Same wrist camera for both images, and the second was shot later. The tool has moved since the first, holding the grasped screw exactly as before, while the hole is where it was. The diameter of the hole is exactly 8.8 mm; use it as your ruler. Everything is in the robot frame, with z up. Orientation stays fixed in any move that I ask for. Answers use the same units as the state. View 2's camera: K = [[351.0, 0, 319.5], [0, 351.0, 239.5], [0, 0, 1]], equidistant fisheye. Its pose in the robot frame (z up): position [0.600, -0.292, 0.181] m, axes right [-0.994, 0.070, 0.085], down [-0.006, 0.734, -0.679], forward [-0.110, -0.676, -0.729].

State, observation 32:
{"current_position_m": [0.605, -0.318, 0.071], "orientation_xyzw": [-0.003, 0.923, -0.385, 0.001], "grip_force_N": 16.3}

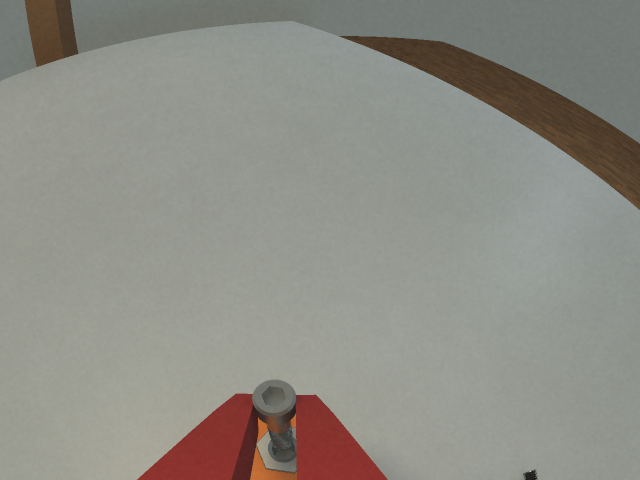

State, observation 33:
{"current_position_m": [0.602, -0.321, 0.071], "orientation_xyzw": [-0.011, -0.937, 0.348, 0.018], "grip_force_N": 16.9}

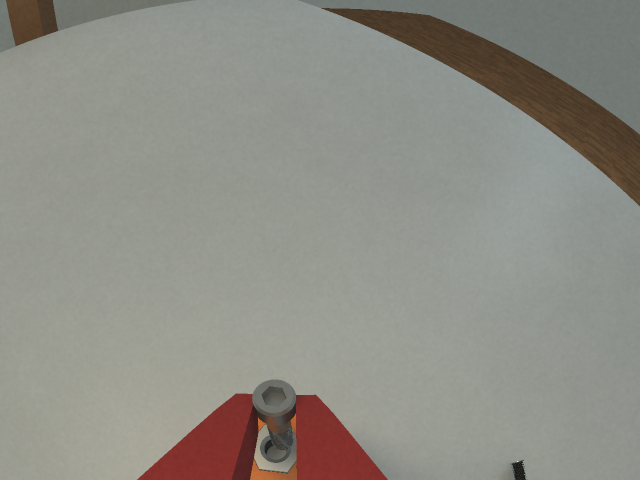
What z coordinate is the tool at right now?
0.071
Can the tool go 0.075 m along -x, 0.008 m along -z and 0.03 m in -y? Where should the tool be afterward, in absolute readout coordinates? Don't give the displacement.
[0.527, -0.351, 0.063]
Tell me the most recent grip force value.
16.9 N
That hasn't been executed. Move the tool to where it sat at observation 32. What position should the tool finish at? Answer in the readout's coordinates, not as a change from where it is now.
[0.605, -0.318, 0.071]
